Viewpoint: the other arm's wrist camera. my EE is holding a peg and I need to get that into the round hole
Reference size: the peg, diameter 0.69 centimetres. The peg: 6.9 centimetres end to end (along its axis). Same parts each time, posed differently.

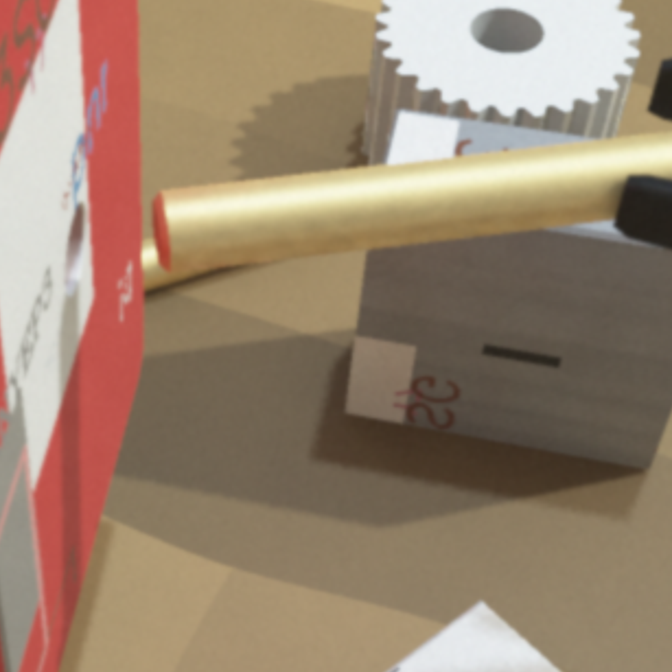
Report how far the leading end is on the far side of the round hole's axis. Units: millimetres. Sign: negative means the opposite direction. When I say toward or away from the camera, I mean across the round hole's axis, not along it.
-2.1
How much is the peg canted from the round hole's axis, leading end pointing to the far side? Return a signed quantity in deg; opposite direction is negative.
-14.2
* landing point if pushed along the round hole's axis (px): (74, 222)

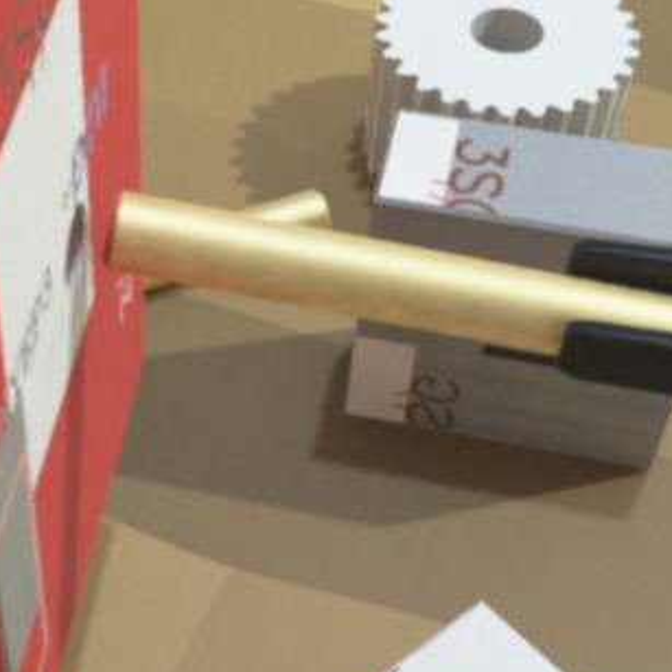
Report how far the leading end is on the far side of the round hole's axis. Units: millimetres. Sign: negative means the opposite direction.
+2.0
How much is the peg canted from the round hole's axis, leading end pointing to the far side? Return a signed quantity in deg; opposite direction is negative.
-10.8
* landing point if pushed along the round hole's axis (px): (83, 225)

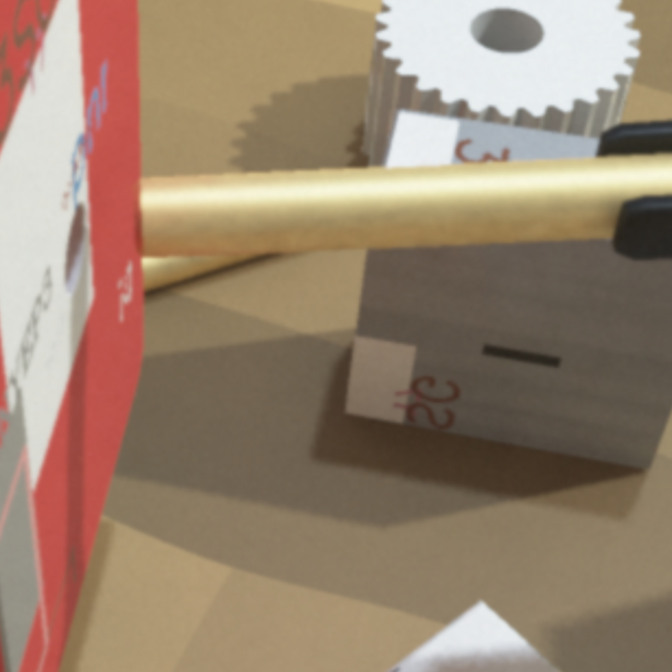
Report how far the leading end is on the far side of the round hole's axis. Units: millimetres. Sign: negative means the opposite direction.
+1.6
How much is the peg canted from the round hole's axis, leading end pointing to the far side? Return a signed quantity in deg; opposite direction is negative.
-9.0
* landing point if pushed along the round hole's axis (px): (84, 212)

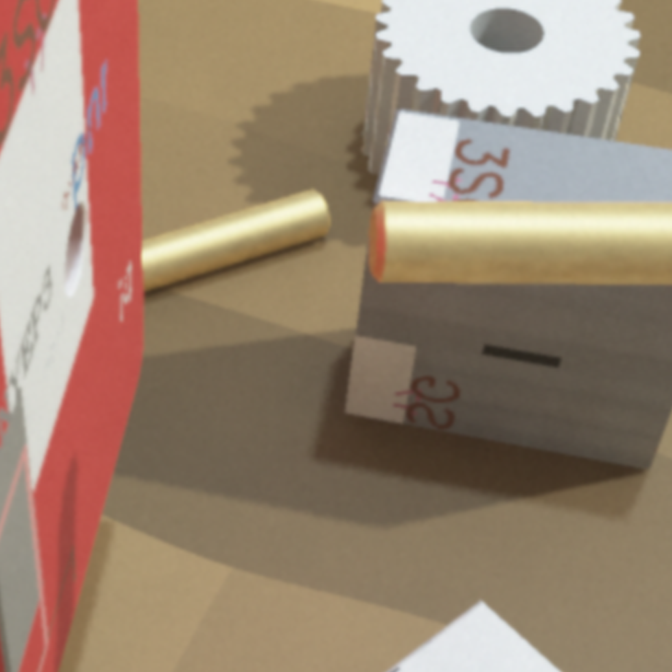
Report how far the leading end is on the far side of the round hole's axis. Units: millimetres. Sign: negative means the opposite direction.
+3.4
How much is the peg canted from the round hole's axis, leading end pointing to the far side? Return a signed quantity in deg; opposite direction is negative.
-8.2
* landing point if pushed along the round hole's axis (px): (89, 204)

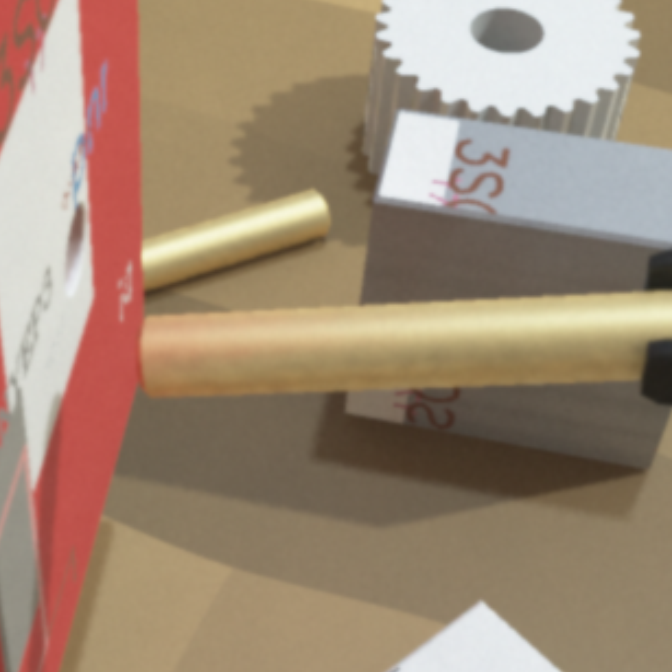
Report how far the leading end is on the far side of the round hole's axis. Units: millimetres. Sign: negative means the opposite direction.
-1.5
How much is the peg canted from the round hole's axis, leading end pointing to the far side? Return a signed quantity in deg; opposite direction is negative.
+4.4
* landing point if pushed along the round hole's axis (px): (59, 345)

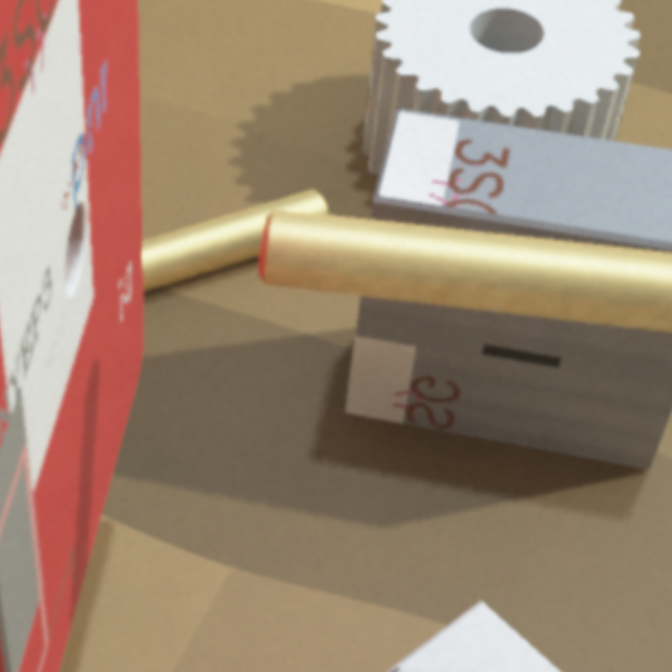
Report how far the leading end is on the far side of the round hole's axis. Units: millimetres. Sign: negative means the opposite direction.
+12.2
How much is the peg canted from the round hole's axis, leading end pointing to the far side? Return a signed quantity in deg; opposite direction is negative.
-1.1
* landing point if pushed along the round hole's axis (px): (104, 225)

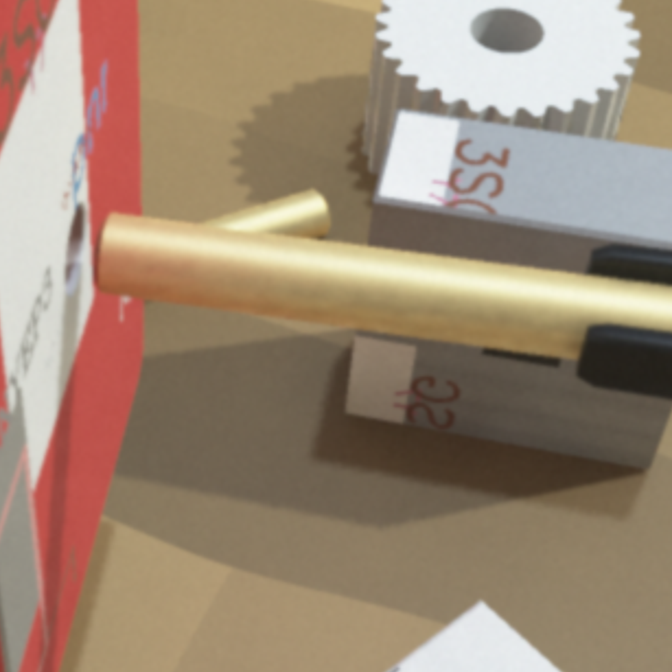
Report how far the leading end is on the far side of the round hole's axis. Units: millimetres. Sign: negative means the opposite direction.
0.0
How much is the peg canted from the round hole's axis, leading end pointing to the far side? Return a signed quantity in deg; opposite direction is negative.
0.0
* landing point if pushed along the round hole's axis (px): (75, 249)

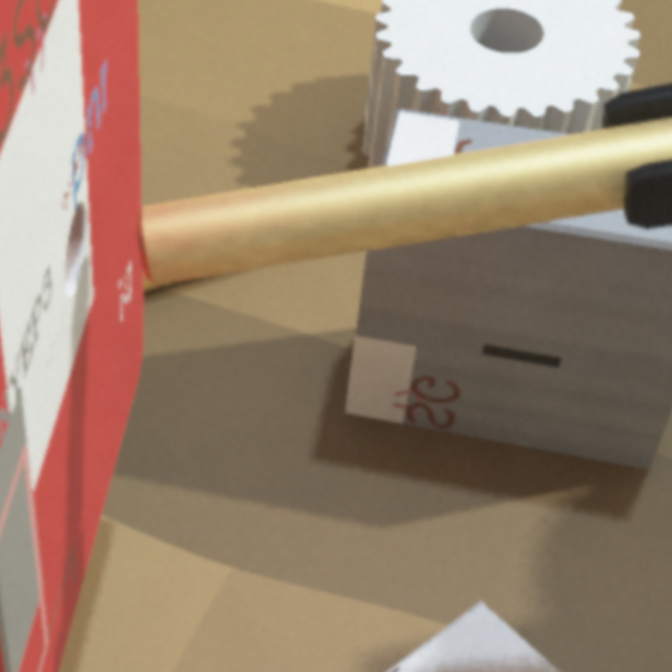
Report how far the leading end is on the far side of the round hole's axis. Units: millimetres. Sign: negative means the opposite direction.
+3.8
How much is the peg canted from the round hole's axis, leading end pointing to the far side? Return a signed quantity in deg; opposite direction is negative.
-2.6
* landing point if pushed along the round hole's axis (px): (85, 239)
